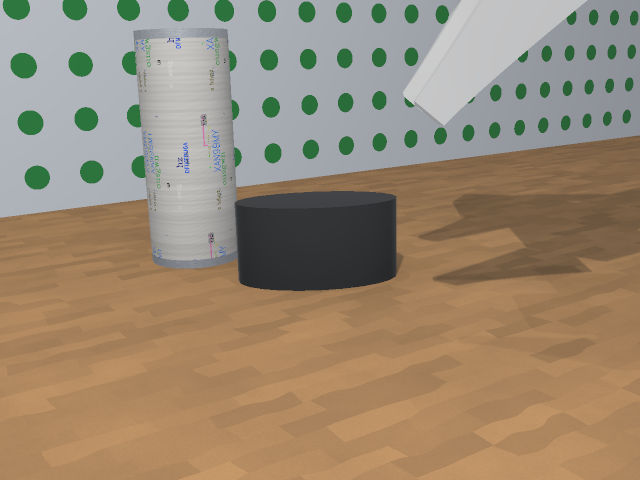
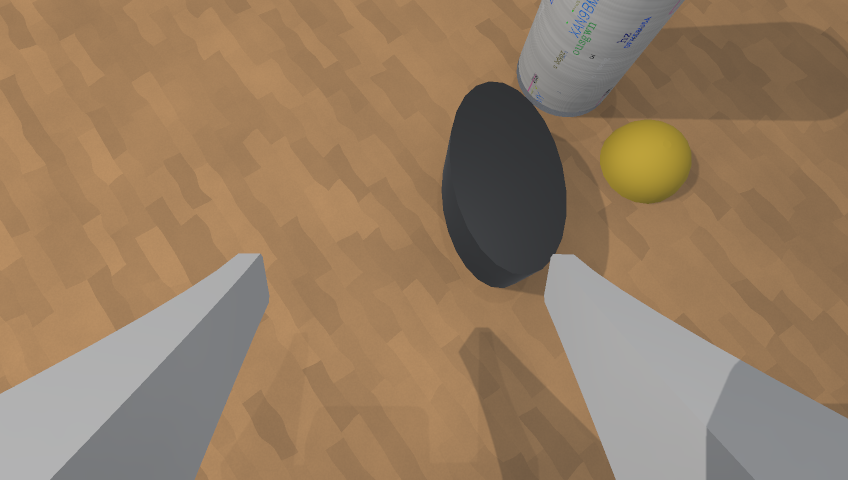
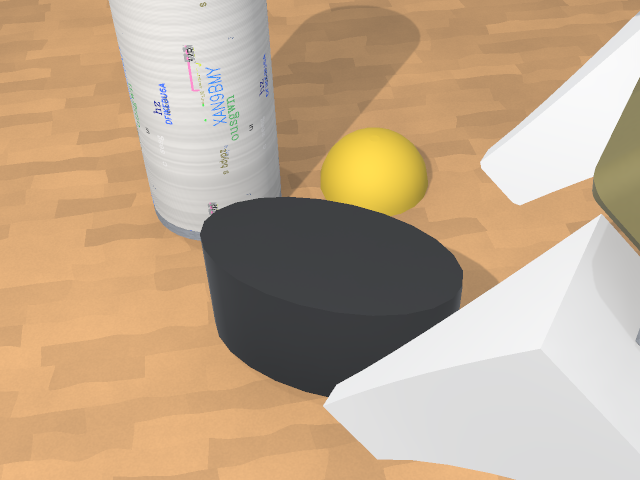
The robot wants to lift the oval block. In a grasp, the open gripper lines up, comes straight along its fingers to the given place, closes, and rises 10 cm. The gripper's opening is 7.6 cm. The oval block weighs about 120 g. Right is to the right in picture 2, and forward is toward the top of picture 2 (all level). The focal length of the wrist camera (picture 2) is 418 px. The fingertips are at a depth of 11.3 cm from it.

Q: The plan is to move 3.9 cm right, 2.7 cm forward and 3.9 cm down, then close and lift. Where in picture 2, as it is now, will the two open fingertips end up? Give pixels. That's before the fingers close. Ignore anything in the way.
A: (411, 221) and (610, 222)

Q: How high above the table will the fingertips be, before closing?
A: 5.4 cm

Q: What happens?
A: The fingers miss it, and close on air.
